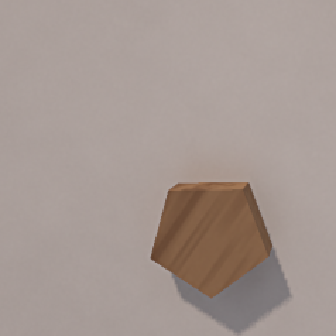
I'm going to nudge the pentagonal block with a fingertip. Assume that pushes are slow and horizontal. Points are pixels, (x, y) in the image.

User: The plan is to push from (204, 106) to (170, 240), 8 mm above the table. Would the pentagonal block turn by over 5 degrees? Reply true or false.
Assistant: true
